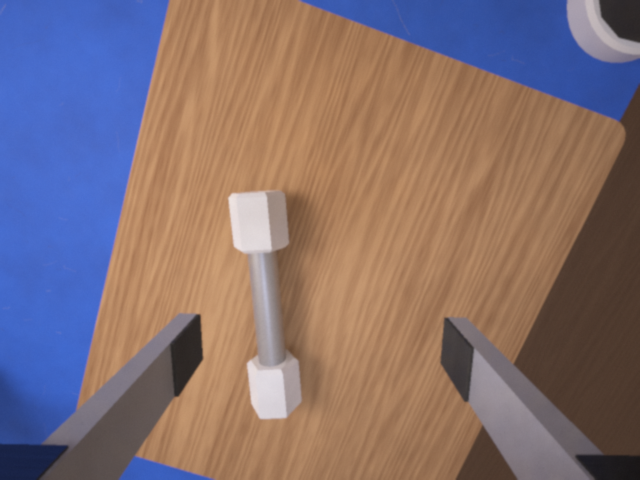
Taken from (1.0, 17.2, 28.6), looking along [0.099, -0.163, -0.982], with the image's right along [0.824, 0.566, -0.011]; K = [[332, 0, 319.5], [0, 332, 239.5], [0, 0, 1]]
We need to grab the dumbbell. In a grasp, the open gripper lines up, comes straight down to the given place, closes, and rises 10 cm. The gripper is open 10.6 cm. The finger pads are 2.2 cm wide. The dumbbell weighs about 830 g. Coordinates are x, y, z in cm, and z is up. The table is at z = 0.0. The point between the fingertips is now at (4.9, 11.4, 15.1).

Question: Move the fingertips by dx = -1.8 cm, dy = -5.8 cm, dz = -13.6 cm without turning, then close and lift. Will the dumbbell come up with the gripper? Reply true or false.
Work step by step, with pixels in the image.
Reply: Open fingertips: (206, 301) and (328, 303)
Their height above the table: 1.5 cm
Way in: clear.
The fingers overlap it by 1.7 cm from their tips.
Width at the pads: 2.5 cm
Once gripped, the pads press on it head-on.
Weight: about 830 g
Center of mass: (267, 305), 0.1 cm horizontally from the middle of where it's gripped
The pads can hold that.
Answer: true

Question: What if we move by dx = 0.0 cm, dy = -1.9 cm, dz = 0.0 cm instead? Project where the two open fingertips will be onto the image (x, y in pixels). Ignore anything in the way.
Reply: (181, 368) and (415, 371)

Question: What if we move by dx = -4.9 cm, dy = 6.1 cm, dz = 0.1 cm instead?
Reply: (173, 154) and (441, 157)

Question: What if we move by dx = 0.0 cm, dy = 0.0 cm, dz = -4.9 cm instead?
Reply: (232, 297) and (412, 299)

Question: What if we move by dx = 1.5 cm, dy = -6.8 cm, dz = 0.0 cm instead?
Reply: (156, 460) and (376, 464)

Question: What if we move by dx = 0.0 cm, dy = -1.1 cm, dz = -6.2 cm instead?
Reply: (229, 302) and (397, 305)

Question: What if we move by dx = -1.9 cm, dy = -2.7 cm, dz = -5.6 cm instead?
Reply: (186, 310) and (358, 312)

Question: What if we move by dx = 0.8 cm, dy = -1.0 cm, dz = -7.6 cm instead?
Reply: (244, 301) and (402, 303)

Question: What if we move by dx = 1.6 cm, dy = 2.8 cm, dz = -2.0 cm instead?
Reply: (272, 291) and (487, 294)
